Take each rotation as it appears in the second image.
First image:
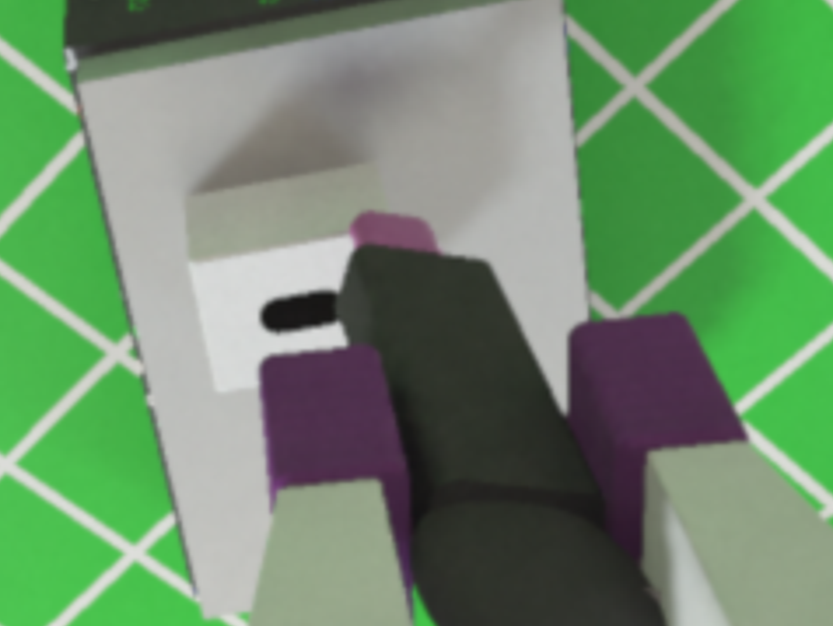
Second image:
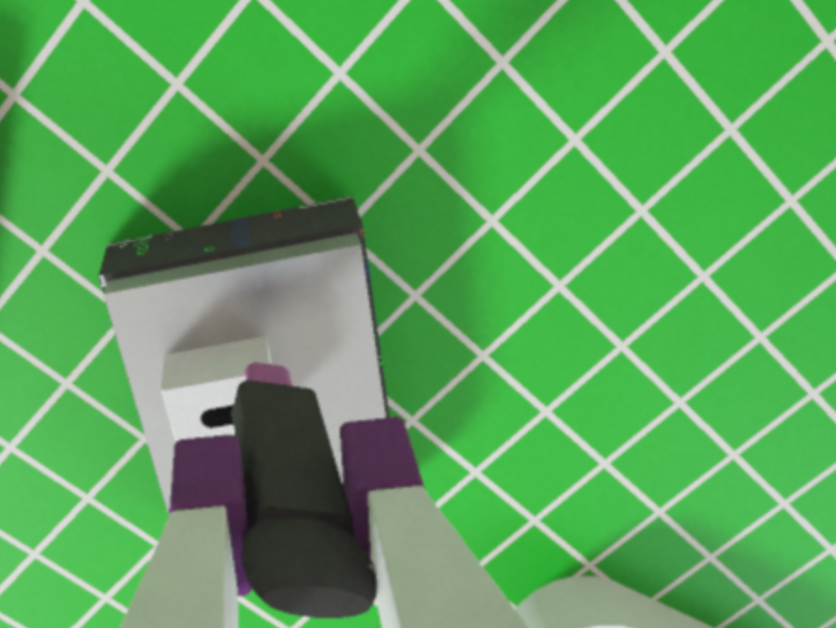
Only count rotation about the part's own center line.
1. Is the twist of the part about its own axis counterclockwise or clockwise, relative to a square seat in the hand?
clockwise
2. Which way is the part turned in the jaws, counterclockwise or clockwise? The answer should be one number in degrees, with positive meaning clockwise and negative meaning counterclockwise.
17
